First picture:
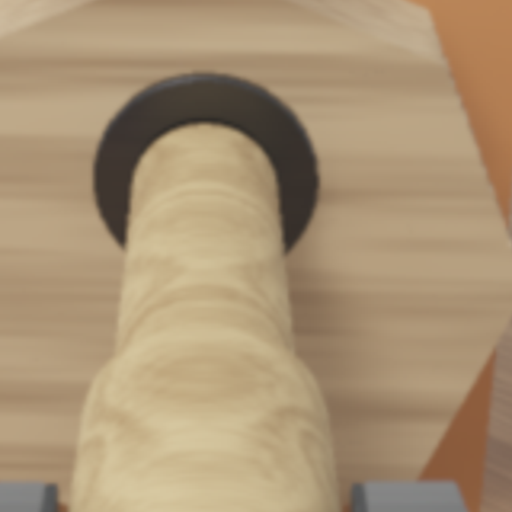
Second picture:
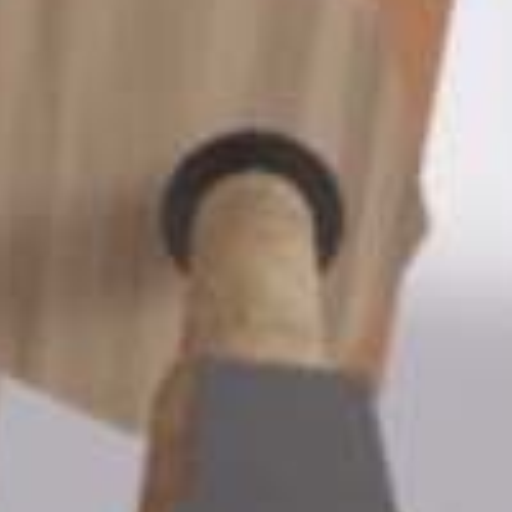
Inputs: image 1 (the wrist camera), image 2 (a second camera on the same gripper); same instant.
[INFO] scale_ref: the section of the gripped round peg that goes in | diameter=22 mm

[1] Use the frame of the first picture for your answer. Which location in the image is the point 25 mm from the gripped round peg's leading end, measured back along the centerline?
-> [204, 265]
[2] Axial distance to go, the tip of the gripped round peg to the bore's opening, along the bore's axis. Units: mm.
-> 2.4 mm
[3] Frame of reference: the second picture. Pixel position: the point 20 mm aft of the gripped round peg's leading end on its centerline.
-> [252, 273]
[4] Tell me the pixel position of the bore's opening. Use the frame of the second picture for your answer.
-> [253, 222]
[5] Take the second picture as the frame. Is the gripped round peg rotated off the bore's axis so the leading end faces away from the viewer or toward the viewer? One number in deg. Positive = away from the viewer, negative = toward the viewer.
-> -2
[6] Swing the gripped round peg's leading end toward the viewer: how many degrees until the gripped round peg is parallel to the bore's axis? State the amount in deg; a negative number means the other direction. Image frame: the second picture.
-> -2
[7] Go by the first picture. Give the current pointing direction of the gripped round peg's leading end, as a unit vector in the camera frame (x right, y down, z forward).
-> [0.00, -0.43, 0.90]
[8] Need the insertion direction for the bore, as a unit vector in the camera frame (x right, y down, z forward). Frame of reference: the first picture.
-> [0.04, -0.43, 0.90]
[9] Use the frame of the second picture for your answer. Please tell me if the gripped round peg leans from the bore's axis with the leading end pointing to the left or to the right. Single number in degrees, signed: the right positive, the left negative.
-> 0
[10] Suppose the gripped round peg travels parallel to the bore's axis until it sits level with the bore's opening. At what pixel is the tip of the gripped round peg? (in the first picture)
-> [205, 185]
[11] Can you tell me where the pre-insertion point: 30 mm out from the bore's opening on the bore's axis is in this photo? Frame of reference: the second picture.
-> [252, 287]
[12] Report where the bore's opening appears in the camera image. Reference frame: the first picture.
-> [205, 185]
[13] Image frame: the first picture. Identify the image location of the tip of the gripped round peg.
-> [204, 191]
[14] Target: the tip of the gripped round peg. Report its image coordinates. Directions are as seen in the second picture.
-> [252, 226]
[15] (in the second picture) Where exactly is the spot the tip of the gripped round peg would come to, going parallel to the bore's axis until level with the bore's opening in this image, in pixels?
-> [252, 221]
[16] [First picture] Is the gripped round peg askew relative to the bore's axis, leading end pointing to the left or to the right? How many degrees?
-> left, 2°
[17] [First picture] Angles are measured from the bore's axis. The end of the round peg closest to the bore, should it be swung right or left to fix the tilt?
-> It should be swung right.
